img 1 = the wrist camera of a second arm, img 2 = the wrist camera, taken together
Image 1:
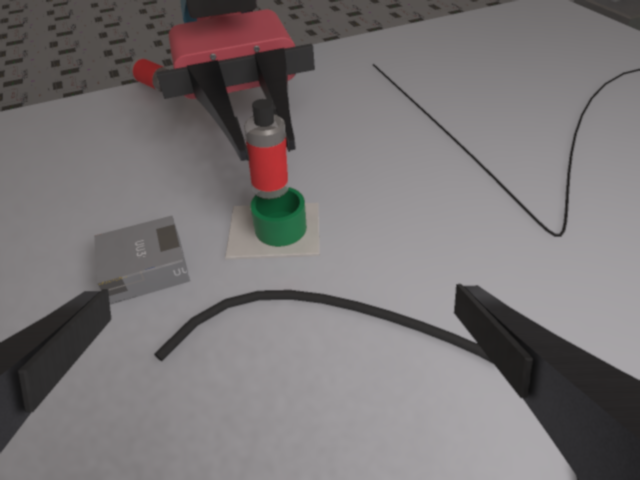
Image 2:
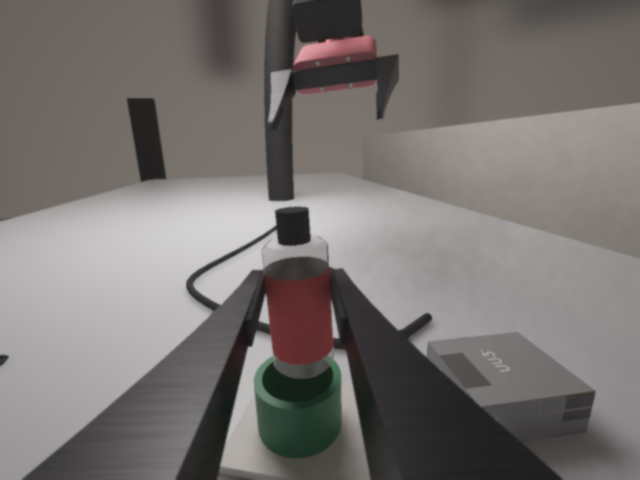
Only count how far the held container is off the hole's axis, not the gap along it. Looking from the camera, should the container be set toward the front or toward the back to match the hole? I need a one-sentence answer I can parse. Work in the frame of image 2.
It should be set toward the back.

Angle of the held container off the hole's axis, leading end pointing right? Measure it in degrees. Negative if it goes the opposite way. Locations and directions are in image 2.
1.9

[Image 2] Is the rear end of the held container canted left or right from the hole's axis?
Left
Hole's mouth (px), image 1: (277, 203)
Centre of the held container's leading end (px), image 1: (270, 189)
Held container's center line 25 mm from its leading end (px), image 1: (267, 158)
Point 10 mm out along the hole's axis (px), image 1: (276, 191)
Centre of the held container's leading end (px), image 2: (304, 361)
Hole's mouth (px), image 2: (297, 375)
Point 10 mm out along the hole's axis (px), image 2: (296, 355)
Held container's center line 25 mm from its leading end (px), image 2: (299, 306)
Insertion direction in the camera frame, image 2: [0.02, 0.96, 0.26]
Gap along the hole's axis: 10 mm
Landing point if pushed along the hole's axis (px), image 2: (305, 381)
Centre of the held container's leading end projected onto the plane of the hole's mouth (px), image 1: (271, 200)

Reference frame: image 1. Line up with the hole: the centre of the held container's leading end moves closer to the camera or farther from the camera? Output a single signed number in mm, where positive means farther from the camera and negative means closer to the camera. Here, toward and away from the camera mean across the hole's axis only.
-4

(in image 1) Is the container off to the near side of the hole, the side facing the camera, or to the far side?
far

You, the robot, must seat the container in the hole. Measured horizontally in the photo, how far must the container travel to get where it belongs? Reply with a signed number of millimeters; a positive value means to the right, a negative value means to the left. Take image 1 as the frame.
+4 mm
